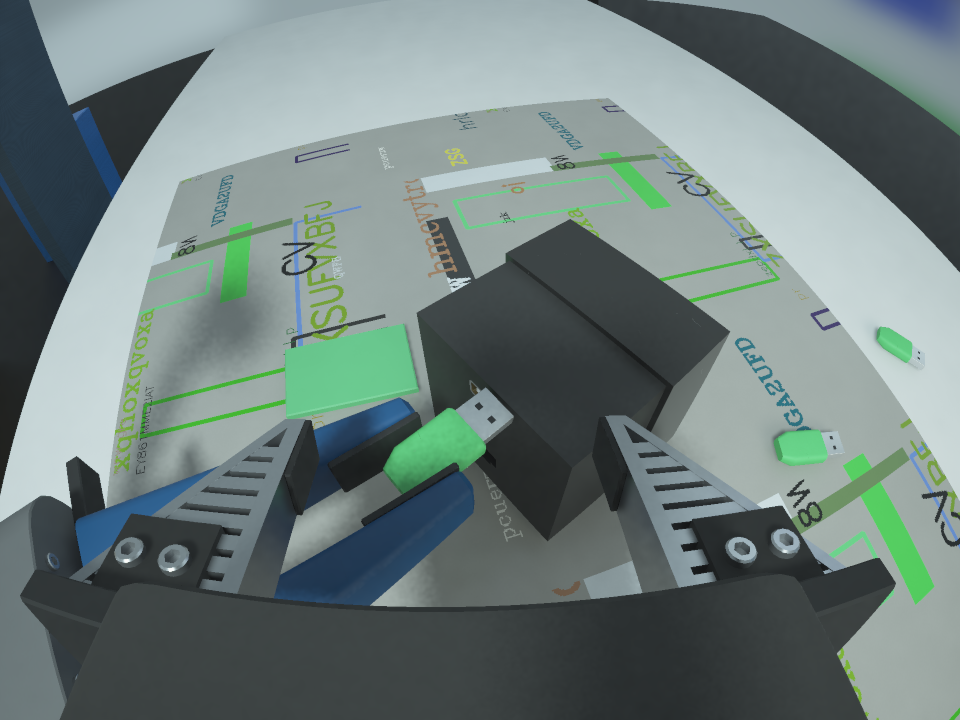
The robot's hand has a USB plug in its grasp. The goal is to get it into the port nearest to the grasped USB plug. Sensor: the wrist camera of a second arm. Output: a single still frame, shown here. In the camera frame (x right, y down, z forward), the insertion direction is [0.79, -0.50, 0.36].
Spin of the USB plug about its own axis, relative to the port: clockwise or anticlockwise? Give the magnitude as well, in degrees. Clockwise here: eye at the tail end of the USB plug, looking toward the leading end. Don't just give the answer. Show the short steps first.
Across its leading end, its midline runs from [485, 390] to [513, 419]
Matched to the port, that would run from [485, 391] to [513, 417]
So it's rolled about 9° clockwise
Answer: Clockwise, 9°
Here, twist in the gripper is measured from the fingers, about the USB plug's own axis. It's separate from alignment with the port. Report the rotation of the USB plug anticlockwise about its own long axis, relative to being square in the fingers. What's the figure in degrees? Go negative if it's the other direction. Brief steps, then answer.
Across its leading end, its midline runs from [485, 390] to [513, 419]
Square in the fingers, that would run from [485, 391] to [513, 417]
So it's rolled about 9° clockwise
Answer: -9
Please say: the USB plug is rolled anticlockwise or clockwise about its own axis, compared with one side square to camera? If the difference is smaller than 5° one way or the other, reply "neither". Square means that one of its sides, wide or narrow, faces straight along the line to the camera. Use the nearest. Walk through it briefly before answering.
Across its leading end, its midline runs from [485, 390] to [513, 419]
Square to the camera, that would run from [486, 388] to [512, 421]
So it's rolled about 16° anticlockwise
Answer: Anticlockwise
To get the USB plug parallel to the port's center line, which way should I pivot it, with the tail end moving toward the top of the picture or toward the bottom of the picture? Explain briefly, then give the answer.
Leading end at [499, 404]
30 mm back along its center line: [416, 468]
If it were straight, that would be at [412, 463]
The difference has a component of 5.9 px toward the bottom of the picture
At about 3.74 px/mm, that's 5.9 / 3.74 = 1.6 mm
Its tail end leans asin(1.6 / 30) = 3° that way, so its leading end points toward the top of the picture
Answer: Up
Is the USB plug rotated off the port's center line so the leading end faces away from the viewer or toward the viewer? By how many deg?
Away, 2°
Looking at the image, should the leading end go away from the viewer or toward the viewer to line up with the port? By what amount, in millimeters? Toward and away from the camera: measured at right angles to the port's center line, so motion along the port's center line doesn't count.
Away, 9.4 mm
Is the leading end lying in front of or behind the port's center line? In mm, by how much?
In front, 9.4 mm
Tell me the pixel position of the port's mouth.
[484, 399]
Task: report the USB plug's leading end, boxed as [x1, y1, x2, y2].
[484, 386, 514, 422]
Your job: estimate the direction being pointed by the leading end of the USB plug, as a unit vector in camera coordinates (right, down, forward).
[0.75, -0.53, 0.39]
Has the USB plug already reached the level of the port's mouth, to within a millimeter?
Yes
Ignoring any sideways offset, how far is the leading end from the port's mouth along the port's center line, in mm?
0.5 mm
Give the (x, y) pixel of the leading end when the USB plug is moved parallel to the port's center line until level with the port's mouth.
[500, 403]
